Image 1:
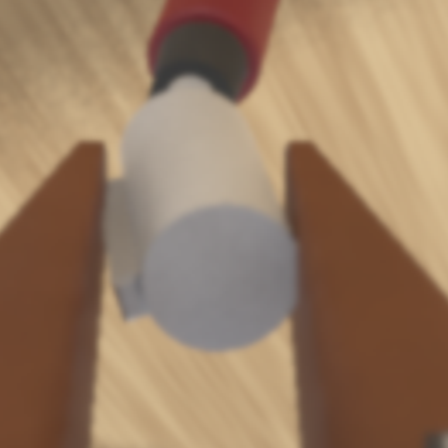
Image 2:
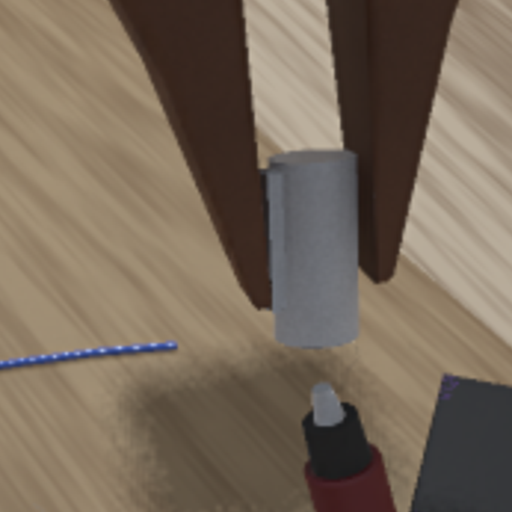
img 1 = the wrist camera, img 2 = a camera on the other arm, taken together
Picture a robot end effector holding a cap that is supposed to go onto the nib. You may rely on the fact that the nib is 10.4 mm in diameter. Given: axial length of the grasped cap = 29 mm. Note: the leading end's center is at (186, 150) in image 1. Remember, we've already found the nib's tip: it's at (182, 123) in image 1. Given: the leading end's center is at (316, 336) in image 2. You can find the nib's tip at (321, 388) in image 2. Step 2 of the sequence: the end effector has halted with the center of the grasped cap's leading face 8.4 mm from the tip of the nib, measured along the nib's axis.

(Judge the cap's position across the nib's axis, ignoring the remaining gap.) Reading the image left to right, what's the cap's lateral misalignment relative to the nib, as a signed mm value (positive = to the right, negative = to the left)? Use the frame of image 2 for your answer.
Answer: +1.5 mm
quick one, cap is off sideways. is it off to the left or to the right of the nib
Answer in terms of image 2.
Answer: to the right
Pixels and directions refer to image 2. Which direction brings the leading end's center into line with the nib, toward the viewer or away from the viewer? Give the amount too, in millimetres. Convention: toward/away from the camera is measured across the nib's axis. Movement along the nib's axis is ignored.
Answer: toward, 1.8 mm
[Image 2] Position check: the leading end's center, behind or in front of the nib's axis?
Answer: behind
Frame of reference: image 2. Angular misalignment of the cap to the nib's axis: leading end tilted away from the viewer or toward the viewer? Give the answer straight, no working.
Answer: toward
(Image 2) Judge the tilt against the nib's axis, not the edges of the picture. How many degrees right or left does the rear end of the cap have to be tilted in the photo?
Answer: 13° left.
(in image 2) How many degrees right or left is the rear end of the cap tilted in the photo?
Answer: 13° right.
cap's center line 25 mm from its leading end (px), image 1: (216, 258)
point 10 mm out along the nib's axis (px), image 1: (166, 170)
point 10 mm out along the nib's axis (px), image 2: (306, 335)
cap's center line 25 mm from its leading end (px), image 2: (312, 181)
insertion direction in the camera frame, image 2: [0.31, 0.82, 0.48]
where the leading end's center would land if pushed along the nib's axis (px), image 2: (328, 380)
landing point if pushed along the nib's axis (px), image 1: (199, 112)
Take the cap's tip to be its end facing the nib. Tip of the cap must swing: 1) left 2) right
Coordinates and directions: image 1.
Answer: 2
